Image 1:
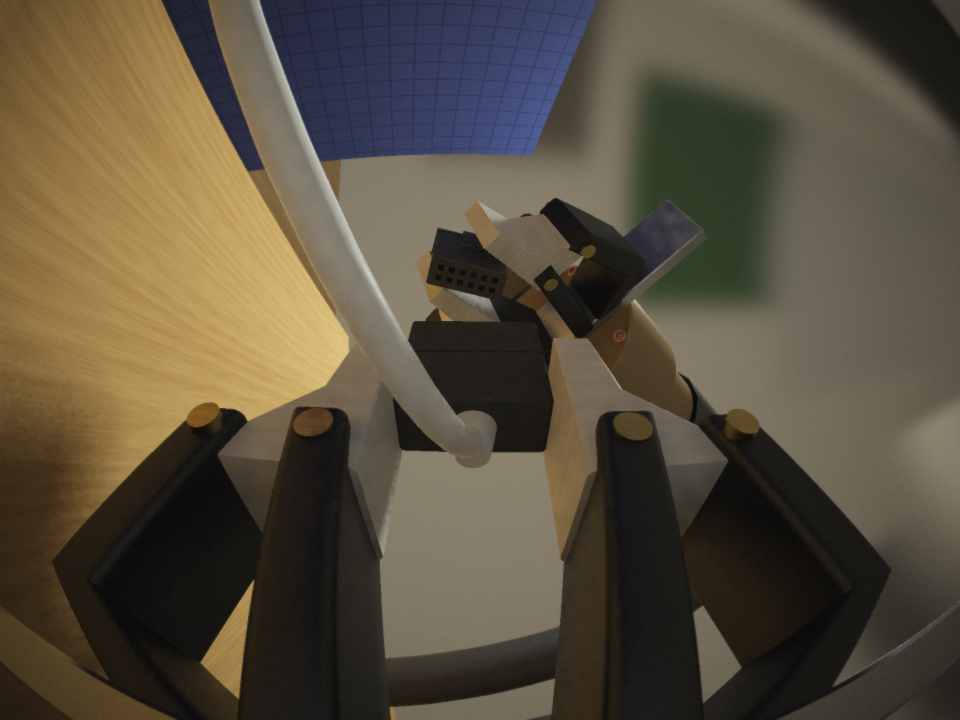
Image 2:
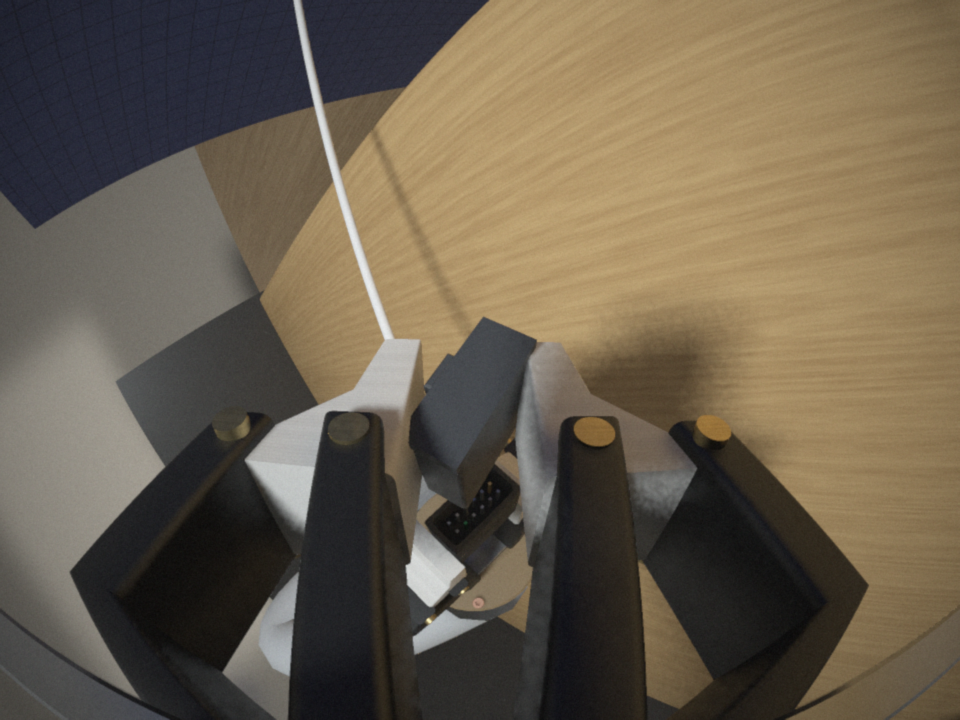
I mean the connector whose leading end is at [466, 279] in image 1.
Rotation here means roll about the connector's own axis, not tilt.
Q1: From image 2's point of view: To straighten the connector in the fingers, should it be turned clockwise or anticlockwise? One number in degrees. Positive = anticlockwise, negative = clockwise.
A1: 29
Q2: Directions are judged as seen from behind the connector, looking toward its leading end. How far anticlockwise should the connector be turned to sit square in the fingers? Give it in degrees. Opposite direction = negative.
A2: 29
